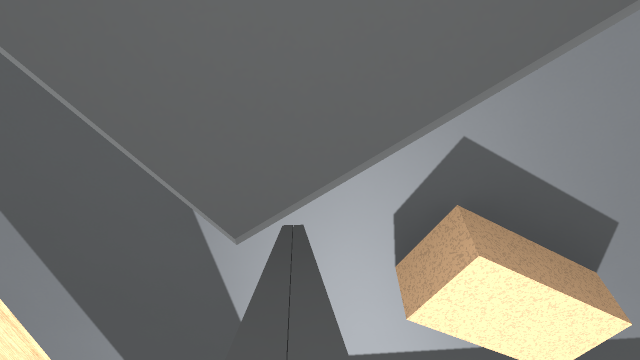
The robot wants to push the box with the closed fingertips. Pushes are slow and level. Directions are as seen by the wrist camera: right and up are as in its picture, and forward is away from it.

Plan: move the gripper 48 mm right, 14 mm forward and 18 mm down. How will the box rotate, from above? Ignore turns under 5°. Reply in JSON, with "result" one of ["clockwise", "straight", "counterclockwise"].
{"result": "straight"}
